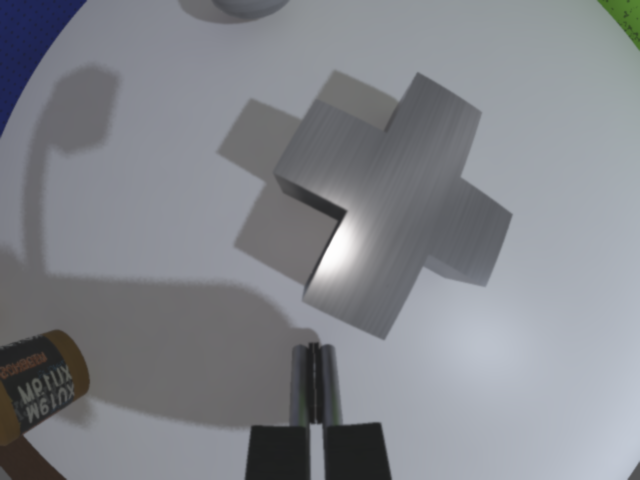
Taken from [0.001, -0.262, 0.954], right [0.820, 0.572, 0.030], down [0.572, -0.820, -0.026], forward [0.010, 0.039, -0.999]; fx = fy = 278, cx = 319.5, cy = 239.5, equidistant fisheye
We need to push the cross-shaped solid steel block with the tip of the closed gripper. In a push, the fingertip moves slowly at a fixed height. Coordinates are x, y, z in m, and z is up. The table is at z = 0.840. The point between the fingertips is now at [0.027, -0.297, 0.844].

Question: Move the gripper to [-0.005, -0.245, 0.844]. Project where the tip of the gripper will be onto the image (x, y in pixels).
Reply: [323, 204]

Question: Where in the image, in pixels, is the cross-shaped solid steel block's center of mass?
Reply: [394, 200]

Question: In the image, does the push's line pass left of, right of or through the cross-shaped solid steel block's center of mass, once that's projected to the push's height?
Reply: Left of it

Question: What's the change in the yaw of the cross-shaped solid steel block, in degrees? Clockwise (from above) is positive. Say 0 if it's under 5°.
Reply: 27

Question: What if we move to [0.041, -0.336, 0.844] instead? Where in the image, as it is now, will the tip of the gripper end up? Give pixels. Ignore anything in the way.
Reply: [292, 429]

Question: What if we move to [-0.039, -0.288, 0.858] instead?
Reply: [182, 243]
